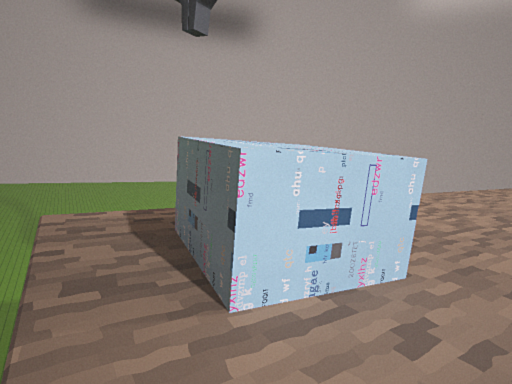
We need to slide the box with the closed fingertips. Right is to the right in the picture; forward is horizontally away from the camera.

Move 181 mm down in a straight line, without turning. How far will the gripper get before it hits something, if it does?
About 139 mm
